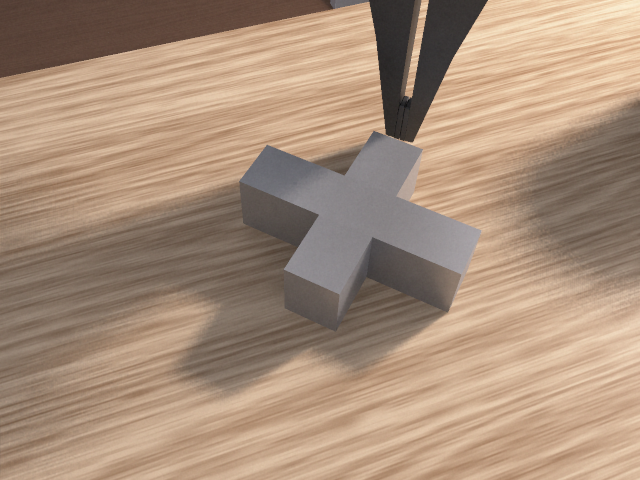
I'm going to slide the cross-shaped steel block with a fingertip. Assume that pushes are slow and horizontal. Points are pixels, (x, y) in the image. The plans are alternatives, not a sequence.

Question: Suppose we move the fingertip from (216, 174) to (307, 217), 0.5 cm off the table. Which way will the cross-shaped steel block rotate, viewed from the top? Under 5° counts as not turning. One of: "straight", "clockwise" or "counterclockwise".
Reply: straight

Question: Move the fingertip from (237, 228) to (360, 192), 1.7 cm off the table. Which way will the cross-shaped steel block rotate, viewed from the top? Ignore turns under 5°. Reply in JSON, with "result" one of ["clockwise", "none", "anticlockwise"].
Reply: {"result": "clockwise"}

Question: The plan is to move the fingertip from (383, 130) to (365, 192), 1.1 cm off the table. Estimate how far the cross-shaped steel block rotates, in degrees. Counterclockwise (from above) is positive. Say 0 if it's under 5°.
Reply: 0

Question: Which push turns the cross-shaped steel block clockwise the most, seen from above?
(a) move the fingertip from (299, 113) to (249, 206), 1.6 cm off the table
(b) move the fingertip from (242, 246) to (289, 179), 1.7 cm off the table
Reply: (b)
